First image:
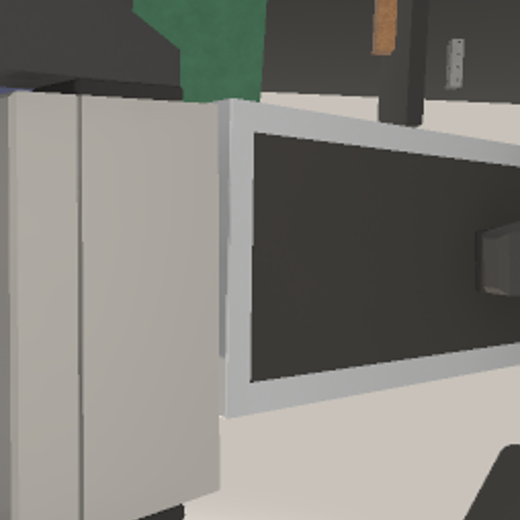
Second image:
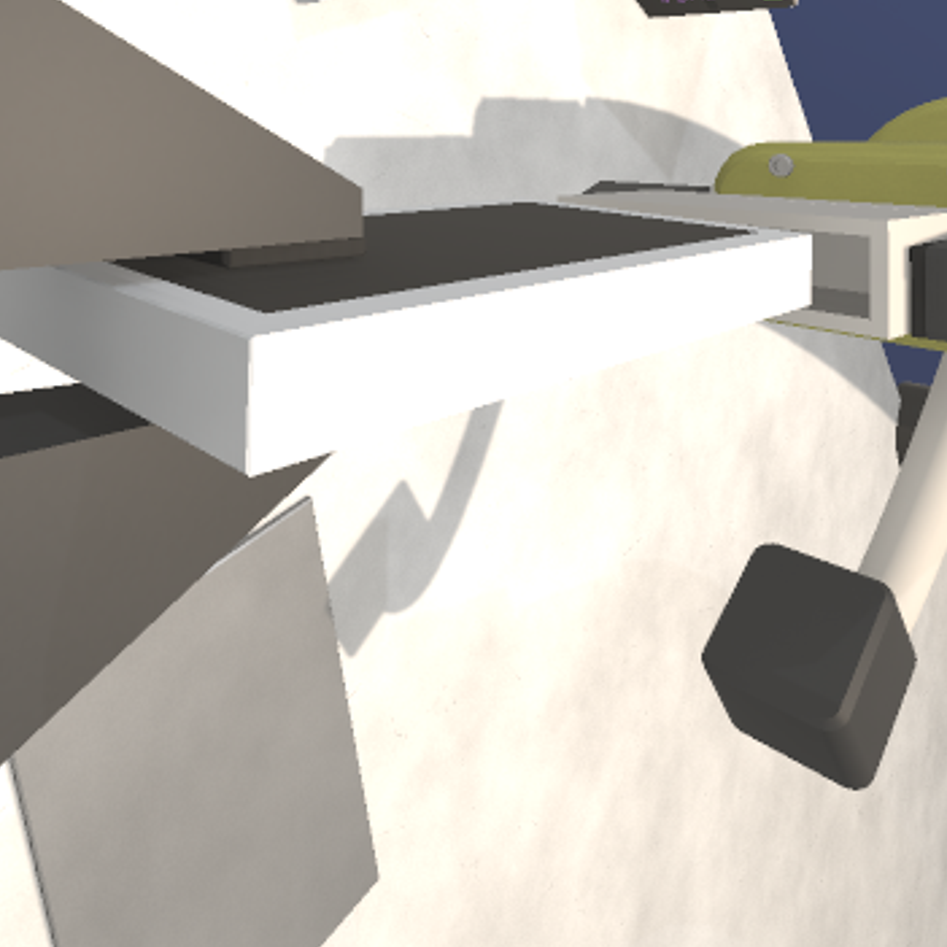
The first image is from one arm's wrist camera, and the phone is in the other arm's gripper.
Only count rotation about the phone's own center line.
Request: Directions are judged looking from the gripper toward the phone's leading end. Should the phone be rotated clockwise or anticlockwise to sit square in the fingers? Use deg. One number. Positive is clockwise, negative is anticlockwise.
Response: -3
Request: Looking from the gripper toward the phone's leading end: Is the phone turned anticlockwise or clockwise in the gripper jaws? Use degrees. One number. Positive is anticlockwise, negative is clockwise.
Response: -3
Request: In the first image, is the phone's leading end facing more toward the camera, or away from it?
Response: Toward
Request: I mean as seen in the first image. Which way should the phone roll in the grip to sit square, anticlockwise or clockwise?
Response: Clockwise
